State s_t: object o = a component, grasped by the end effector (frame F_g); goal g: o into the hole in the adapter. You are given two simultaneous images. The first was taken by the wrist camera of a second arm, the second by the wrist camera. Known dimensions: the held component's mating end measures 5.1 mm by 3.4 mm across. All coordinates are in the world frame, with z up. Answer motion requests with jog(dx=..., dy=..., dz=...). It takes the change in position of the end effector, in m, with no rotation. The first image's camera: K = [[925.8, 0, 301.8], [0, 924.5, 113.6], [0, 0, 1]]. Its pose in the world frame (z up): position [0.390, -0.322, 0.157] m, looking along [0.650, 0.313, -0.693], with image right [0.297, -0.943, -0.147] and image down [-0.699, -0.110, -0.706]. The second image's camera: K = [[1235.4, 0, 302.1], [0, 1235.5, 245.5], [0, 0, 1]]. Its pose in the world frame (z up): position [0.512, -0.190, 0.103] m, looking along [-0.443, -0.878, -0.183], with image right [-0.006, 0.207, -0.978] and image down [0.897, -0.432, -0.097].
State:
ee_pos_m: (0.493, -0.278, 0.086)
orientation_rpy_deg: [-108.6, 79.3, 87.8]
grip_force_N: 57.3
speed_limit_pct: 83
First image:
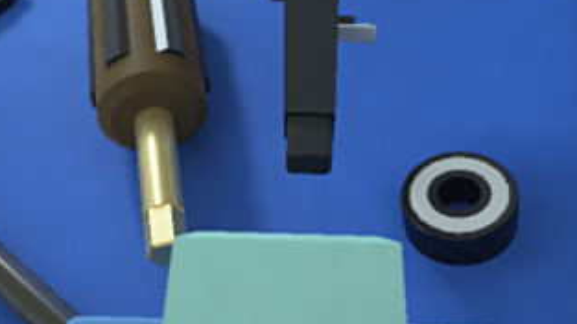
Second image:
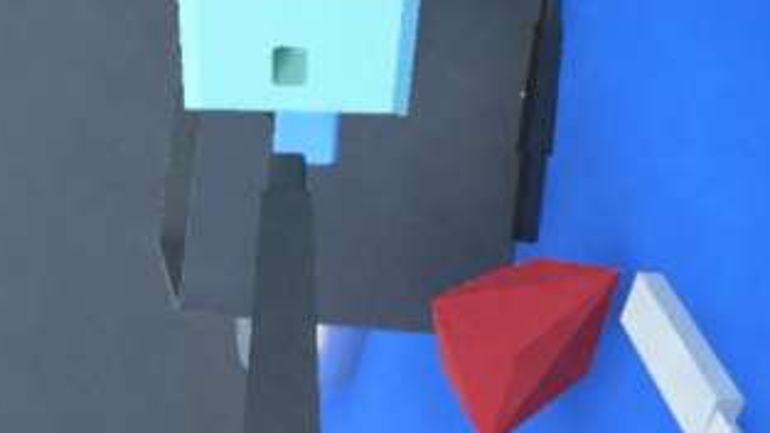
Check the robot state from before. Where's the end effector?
(0.493, -0.278, 0.086)
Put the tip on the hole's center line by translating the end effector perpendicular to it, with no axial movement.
jog(dx=0.000, dy=0.000, dz=0.000)
